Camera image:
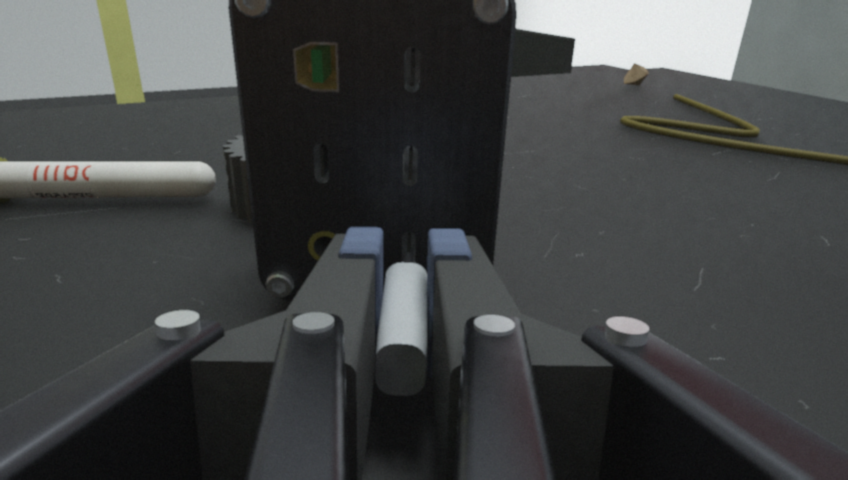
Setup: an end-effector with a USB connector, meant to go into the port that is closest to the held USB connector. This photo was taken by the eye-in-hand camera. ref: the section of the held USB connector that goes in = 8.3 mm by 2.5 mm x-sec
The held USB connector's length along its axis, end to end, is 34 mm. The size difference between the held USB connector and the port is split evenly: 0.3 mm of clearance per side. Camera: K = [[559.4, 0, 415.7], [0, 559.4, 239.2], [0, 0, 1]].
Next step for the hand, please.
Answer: It's lined up and straight, so push it straight in.
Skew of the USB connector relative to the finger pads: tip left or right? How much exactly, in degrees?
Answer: 1.7 degrees right
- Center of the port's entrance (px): (408, 249)
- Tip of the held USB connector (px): (407, 268)
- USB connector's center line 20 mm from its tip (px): (404, 320)
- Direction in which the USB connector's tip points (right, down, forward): [0.02, -0.43, 0.90]
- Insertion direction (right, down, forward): [0.02, -0.43, 0.90]
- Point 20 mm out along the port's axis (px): (405, 294)
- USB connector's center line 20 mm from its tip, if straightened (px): (404, 320)
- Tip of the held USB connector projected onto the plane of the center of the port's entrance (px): (408, 250)
